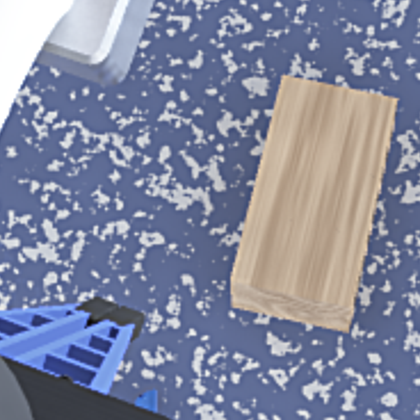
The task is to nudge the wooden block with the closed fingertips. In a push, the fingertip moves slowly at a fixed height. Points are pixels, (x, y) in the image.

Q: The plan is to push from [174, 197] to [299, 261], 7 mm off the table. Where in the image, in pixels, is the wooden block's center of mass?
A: [315, 202]

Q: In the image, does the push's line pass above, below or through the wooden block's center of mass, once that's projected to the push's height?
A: Below it

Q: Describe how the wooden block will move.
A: It slides, and turns counterclockwise by about 35° (seen from above).
